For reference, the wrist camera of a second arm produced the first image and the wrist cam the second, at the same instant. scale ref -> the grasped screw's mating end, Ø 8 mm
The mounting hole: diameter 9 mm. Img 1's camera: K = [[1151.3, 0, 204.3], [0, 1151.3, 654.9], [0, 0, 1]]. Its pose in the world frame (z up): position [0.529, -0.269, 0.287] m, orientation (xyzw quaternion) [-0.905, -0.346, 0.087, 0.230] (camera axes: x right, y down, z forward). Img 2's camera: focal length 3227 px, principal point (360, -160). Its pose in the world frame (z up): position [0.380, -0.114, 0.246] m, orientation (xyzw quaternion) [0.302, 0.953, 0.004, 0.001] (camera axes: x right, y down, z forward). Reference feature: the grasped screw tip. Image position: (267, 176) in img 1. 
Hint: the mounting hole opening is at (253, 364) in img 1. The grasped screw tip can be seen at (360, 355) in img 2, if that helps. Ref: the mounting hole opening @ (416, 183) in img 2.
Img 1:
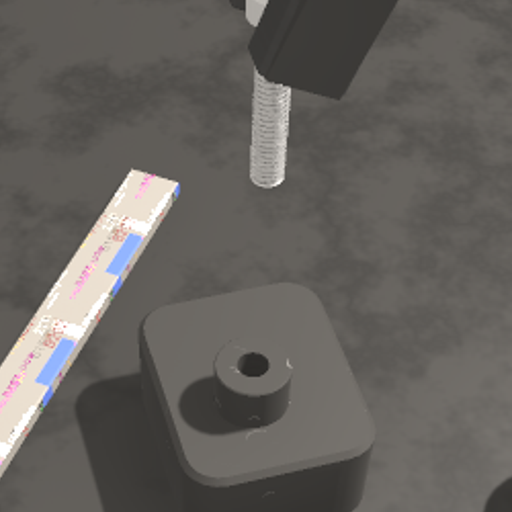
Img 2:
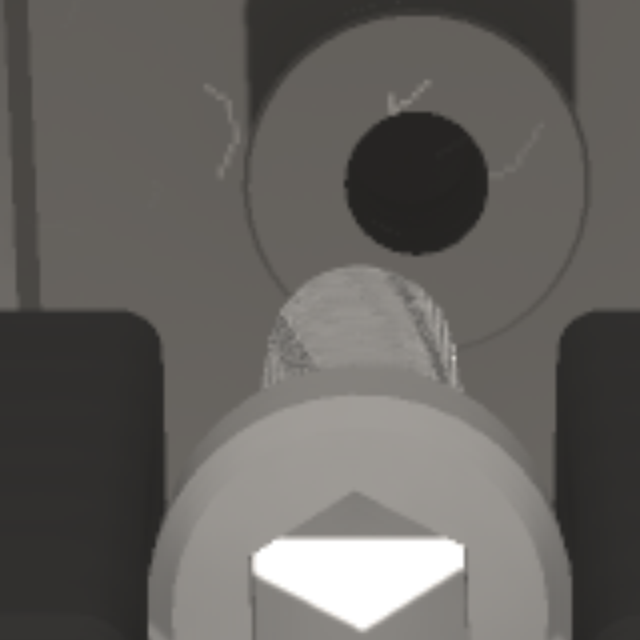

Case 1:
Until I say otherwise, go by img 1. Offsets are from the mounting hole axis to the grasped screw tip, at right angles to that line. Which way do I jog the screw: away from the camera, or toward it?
away

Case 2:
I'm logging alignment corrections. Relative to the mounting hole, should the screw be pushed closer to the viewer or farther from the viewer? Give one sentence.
It should be pushed farther from the viewer.
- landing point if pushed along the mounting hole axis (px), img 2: (360, 179)
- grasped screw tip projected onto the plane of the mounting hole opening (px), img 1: (255, 374)
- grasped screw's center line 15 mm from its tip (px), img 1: (270, 117)
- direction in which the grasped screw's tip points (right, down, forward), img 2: [0.00, -0.01, 1.00]
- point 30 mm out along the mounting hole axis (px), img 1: (257, 282)
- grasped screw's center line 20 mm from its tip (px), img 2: (360, 448)
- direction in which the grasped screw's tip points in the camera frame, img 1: [0.00, 0.48, 0.88]
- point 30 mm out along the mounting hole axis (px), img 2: (426, 248)
